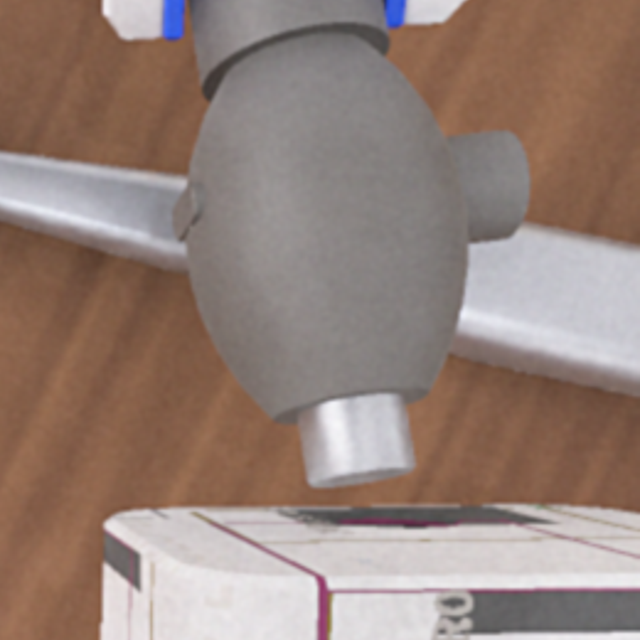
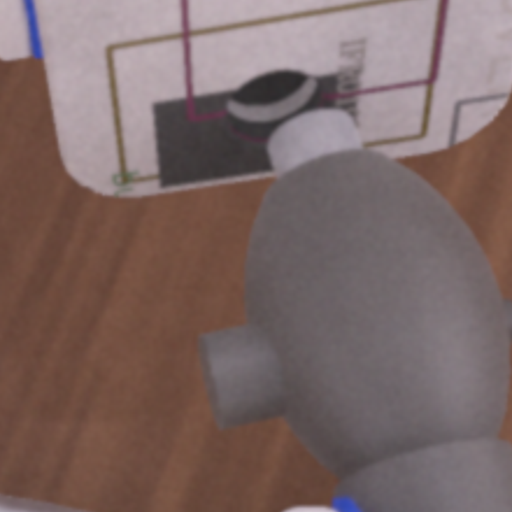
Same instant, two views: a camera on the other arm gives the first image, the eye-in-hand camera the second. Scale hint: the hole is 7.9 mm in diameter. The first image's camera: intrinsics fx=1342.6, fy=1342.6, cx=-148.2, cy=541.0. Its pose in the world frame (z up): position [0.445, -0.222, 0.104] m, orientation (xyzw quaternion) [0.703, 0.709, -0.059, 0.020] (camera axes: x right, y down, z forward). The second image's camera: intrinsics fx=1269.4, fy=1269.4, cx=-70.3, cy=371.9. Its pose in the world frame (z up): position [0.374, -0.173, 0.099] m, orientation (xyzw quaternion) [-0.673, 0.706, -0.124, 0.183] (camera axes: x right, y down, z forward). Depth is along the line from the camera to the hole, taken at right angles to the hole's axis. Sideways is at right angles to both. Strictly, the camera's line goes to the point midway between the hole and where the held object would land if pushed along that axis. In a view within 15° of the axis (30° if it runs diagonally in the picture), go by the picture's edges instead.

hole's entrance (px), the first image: (394, 520)
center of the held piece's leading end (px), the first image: (361, 477)
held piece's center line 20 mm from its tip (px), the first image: (315, 195)
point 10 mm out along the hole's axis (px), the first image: (401, 371)
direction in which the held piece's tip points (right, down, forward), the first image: [0.11, 0.99, -0.12]
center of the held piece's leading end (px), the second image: (309, 132)
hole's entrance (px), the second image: (275, 110)
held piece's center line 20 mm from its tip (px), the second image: (382, 355)
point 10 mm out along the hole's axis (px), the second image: (297, 197)
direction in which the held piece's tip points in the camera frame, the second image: [-0.16, -0.91, 0.38]
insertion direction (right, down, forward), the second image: [-0.01, -0.80, 0.60]
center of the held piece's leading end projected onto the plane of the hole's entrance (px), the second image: (302, 108)
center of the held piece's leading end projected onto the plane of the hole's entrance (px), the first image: (359, 519)
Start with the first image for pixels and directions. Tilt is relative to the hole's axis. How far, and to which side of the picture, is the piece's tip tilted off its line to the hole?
11° to the right
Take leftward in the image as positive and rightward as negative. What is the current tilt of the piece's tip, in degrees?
-11°
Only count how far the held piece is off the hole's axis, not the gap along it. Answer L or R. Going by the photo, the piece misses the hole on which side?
L
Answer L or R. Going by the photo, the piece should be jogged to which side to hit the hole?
R
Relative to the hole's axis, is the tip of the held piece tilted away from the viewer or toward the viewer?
toward
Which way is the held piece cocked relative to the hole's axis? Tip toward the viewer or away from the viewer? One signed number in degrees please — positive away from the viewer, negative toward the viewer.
-12
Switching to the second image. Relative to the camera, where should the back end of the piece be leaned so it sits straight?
Toward the camera
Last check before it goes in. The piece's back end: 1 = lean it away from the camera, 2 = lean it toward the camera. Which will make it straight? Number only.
2
